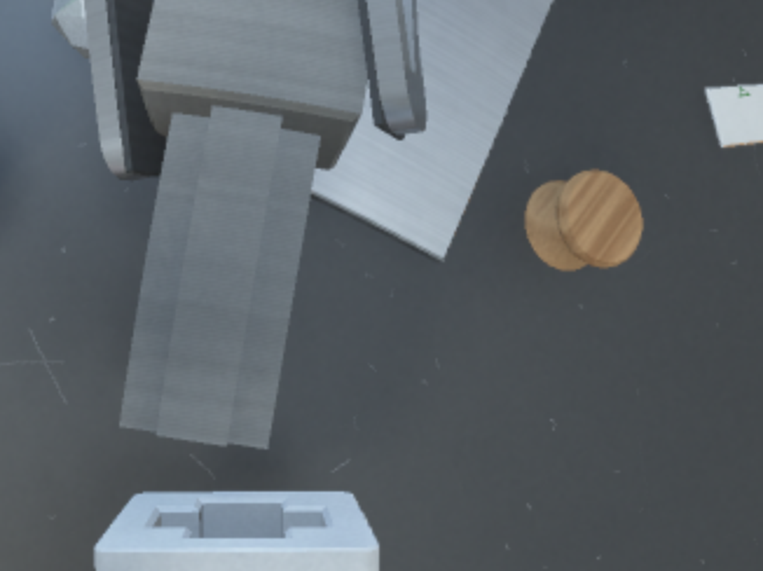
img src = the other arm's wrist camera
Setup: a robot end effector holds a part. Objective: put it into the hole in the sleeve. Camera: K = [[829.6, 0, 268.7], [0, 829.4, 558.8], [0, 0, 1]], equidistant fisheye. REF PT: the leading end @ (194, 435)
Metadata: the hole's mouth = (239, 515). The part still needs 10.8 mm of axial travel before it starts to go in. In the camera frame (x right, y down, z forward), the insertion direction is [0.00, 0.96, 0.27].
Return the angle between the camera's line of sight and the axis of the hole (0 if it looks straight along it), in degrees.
77°
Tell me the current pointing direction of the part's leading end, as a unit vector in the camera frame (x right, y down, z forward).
[-0.16, 0.96, 0.21]
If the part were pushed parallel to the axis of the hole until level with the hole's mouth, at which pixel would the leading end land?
(196, 507)
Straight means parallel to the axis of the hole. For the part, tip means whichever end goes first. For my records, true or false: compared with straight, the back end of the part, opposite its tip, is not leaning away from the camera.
False
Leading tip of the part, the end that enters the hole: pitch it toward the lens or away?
Away
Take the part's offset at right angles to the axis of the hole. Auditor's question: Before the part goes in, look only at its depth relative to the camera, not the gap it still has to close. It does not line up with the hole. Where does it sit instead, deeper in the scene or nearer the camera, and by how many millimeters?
Deeper in the scene, 6.0 mm
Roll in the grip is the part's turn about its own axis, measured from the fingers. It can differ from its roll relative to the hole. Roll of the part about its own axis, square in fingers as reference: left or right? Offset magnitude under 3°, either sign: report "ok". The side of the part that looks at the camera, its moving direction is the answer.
right
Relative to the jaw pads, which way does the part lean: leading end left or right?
left
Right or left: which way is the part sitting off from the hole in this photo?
left
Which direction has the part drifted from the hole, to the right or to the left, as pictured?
It has drifted to the left.
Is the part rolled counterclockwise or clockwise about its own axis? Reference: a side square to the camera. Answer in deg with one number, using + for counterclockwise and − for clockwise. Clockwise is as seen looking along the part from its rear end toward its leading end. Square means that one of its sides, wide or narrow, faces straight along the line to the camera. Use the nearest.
-2
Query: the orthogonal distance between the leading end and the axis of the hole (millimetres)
8.7 mm
